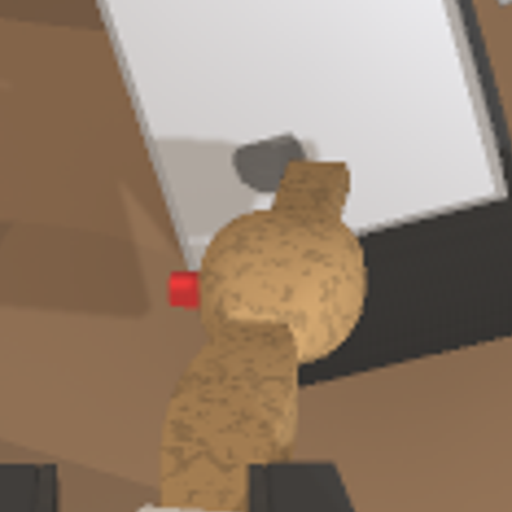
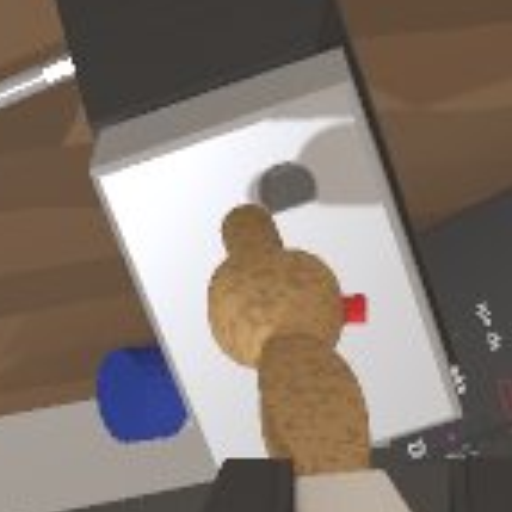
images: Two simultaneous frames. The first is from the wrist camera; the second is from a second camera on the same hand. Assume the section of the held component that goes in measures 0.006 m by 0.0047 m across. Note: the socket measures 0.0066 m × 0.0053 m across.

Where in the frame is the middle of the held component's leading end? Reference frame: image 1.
(318, 178)
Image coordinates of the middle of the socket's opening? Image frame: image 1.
(269, 161)
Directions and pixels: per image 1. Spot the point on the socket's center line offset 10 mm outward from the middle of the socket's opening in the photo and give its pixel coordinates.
(265, 198)
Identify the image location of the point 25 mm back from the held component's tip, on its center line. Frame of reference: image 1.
(280, 288)
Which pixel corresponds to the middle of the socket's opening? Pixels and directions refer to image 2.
(287, 190)
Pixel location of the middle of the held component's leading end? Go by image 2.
(247, 228)
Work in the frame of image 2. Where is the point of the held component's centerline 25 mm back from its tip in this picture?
(276, 310)
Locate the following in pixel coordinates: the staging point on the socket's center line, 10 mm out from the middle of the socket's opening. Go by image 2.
(289, 219)
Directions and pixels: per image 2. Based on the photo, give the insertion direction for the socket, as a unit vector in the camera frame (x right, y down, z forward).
[-0.03, -0.46, 0.89]
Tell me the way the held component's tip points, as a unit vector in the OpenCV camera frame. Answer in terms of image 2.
[-0.13, -0.44, 0.89]
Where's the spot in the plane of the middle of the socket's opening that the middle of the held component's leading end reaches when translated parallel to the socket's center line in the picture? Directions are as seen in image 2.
(247, 204)
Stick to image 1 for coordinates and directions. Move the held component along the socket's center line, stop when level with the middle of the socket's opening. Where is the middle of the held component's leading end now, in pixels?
(319, 147)
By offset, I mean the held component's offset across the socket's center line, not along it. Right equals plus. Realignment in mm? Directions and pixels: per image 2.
5 mm
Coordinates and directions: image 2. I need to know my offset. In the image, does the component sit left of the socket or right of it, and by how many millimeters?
Left of it, 5 mm
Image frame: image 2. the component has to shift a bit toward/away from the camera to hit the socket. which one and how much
toward, 1 mm
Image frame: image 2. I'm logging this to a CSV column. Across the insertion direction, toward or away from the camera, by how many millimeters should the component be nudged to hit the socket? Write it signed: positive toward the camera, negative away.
1
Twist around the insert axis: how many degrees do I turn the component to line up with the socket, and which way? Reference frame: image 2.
17°, counterclockwise
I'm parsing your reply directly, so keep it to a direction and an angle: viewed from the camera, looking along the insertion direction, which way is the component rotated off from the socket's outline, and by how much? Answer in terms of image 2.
clockwise 17°
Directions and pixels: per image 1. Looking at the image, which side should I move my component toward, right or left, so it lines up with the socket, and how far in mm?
Left, 5 mm
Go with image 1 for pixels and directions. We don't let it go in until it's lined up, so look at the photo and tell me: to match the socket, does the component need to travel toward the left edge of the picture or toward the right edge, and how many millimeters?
Toward the left edge, 5 mm
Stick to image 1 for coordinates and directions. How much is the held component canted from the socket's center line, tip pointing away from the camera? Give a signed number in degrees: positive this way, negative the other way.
-1
